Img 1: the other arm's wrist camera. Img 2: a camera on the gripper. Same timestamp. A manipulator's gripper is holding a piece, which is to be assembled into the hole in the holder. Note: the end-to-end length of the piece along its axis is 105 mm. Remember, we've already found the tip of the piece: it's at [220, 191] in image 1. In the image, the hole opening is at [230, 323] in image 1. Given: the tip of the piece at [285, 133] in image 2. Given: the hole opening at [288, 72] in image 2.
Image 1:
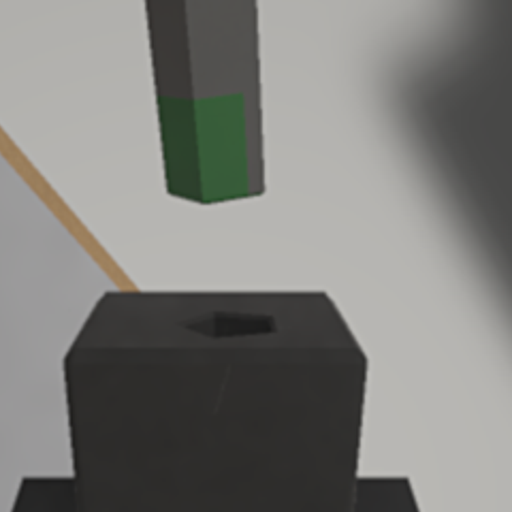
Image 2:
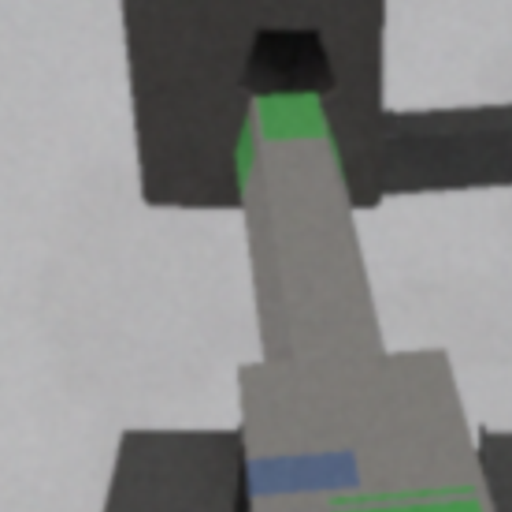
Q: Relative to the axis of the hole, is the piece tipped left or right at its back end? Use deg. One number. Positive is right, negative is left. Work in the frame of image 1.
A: -5

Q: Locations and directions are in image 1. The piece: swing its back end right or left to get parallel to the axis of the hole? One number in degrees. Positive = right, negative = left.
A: 5

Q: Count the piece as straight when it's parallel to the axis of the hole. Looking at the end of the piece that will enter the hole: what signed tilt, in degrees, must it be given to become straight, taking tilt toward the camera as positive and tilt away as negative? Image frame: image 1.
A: 8°

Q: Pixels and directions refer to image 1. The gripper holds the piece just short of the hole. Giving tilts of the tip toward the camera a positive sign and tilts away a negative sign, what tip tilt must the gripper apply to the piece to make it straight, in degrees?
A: +8°

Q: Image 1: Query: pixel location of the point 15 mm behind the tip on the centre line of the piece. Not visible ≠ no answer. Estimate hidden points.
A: [212, 85]

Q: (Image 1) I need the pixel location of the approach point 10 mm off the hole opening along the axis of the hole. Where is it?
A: [230, 264]

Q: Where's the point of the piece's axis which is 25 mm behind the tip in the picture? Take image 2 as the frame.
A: [301, 217]

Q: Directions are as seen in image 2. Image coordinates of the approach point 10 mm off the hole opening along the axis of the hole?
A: [286, 95]

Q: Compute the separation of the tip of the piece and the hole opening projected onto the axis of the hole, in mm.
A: 21

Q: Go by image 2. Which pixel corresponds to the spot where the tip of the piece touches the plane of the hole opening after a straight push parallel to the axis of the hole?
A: [291, 82]

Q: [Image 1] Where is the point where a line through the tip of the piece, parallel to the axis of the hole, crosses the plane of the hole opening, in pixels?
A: [219, 324]

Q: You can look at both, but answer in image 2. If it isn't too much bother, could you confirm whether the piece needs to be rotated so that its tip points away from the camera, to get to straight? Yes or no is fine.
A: Yes
